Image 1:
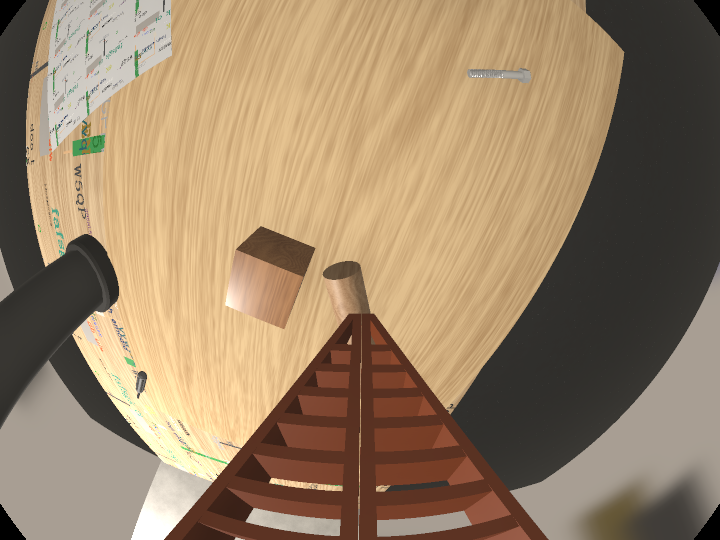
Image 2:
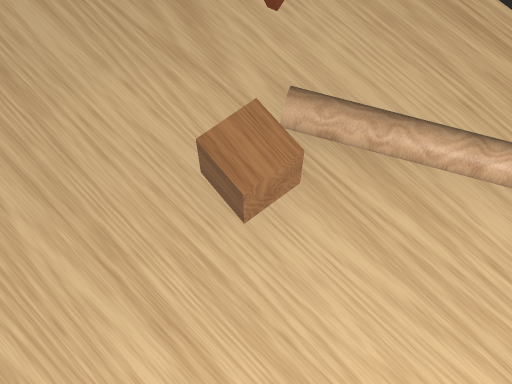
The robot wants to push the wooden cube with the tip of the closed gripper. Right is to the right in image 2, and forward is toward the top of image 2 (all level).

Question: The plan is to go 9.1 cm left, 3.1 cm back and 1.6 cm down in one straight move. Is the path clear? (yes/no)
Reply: yes
